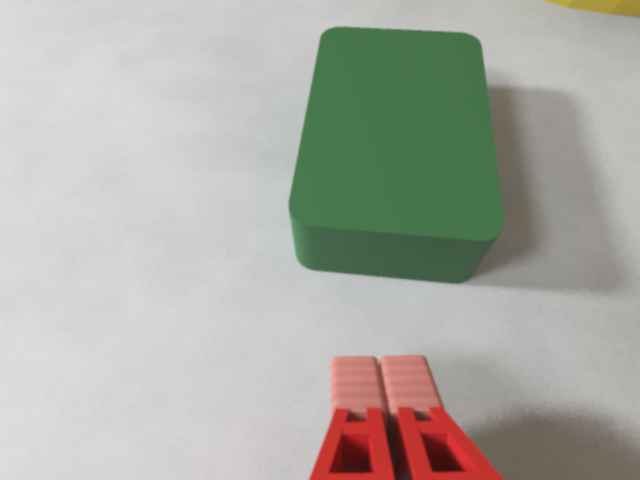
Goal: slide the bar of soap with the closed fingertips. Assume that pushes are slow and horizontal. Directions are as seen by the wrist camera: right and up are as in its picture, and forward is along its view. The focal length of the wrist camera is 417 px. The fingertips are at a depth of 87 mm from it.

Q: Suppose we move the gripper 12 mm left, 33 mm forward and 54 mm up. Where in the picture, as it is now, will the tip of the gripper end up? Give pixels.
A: [319, 164]

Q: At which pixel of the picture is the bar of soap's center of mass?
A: [392, 143]

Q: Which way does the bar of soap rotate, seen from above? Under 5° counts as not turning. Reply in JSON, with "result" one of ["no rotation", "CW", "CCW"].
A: {"result": "CW"}

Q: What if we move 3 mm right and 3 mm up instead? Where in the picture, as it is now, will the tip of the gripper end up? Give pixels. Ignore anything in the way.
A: [391, 380]

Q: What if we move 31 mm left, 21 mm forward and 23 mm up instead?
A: [245, 274]
